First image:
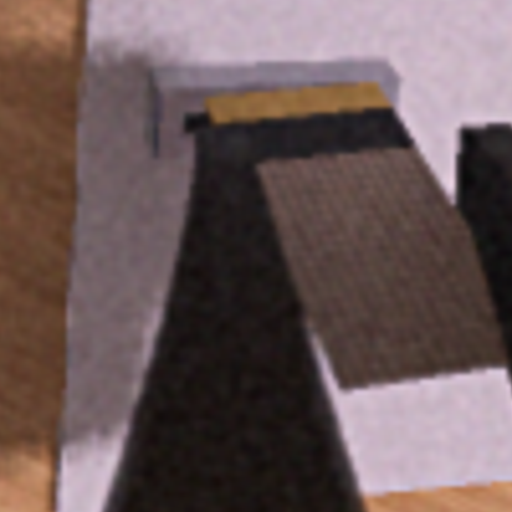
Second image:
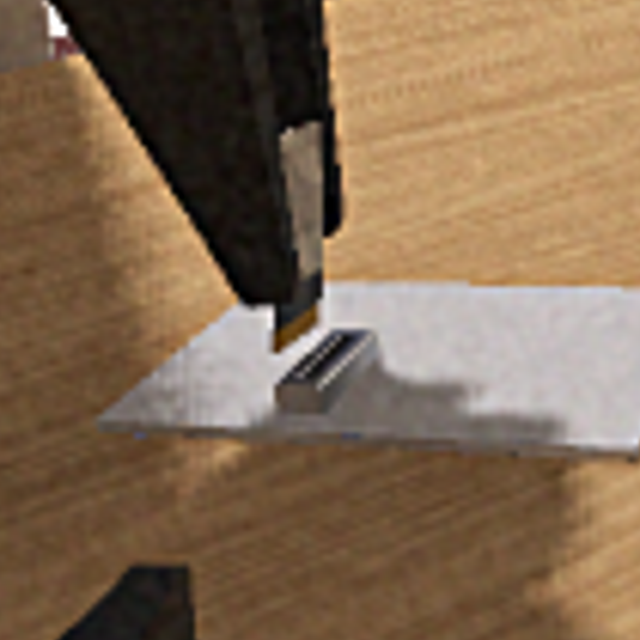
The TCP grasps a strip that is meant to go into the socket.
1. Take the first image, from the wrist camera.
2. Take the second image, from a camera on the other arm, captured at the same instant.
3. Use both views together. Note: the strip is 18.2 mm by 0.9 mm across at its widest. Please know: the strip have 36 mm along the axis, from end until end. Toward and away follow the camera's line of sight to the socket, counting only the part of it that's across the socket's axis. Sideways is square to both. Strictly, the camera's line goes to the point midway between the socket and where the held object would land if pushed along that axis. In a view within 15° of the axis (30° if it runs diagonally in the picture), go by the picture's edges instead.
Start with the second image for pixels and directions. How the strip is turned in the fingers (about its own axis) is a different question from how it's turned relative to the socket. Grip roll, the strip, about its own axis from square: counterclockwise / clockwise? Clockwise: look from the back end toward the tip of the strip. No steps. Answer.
Clockwise
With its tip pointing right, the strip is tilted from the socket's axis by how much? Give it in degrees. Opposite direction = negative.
-9
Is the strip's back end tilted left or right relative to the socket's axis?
Right
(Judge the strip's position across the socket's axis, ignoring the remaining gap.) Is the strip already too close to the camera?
No
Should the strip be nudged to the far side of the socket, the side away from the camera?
No
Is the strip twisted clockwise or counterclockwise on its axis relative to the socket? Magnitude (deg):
0 degrees
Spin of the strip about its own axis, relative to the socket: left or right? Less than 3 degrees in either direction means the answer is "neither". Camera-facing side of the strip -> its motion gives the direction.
neither
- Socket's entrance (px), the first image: (278, 121)
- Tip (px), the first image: (291, 92)
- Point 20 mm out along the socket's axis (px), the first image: (338, 236)
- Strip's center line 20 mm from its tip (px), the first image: (368, 231)
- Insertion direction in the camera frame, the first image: [-0.20, -0.41, 0.89]
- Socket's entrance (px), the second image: (327, 355)
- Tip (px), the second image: (297, 338)
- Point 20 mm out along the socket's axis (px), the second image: (311, 242)
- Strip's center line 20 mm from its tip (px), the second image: (300, 224)
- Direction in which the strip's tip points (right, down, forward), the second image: [-0.06, 0.94, 0.34]
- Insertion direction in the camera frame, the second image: [0.09, 0.92, 0.37]
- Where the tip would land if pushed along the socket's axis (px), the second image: (299, 354)
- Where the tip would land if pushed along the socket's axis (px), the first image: (283, 78)
